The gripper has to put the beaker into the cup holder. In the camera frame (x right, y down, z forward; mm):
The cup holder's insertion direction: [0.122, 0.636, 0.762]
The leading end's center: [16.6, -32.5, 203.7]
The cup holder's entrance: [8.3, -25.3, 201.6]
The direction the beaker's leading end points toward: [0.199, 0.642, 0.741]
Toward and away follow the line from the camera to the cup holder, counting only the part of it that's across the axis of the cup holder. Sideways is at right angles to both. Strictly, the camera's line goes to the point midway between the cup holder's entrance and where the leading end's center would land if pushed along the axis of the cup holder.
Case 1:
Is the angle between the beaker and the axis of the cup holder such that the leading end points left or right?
right

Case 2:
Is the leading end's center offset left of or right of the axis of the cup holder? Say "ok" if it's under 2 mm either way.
right

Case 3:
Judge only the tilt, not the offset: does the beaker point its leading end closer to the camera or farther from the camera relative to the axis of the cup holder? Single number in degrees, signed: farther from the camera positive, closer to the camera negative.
-1

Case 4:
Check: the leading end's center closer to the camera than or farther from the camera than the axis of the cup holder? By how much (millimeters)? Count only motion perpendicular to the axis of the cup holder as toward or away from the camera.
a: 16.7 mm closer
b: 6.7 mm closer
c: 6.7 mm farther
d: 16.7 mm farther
c
